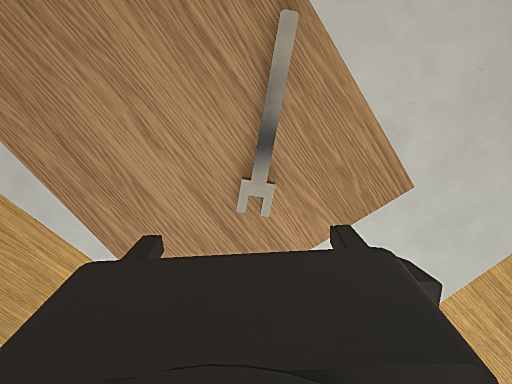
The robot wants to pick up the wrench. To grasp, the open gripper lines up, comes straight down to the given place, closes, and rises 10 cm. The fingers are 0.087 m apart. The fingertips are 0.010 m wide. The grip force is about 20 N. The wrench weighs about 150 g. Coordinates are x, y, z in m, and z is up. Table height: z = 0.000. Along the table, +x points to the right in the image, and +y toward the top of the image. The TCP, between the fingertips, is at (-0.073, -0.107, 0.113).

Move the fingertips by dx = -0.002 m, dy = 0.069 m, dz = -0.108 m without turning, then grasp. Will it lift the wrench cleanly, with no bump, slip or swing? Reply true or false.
true
